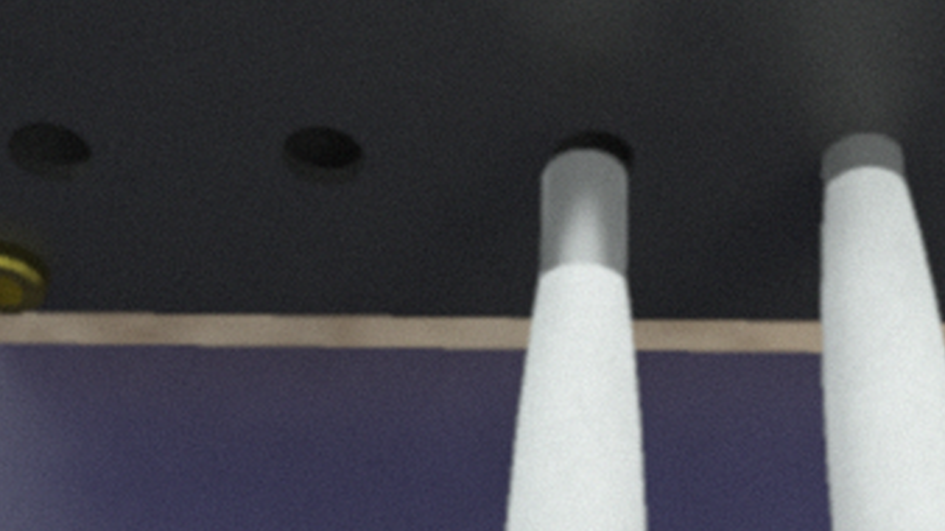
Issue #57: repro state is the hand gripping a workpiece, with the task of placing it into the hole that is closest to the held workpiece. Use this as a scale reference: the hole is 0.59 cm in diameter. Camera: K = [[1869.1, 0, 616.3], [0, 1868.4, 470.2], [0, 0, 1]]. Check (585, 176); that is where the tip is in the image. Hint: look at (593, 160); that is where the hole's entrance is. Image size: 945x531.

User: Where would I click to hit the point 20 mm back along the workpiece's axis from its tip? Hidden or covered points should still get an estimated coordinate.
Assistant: (578, 428)
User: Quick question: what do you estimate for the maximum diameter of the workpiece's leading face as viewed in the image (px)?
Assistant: 82 px
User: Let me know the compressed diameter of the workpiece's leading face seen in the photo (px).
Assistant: 53 px
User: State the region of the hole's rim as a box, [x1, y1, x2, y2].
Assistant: [552, 130, 635, 189]
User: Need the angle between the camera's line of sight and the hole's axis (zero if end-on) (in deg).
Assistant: 45 degrees
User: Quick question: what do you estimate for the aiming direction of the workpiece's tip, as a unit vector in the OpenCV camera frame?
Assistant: [0.01, -0.86, 0.51]
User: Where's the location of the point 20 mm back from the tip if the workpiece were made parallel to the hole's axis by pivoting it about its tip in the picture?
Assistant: (584, 413)
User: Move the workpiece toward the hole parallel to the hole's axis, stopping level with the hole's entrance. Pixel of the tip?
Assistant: (585, 118)
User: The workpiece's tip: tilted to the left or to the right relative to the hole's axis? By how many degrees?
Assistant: right, 1 degree
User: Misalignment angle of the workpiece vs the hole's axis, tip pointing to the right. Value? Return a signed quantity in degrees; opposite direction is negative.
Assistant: 1
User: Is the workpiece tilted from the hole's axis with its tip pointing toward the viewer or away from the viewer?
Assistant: toward
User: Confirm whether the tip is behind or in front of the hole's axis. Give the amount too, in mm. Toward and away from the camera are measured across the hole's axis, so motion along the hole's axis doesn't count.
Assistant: in front, 4.0 mm
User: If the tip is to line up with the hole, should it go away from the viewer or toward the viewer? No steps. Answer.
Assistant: away
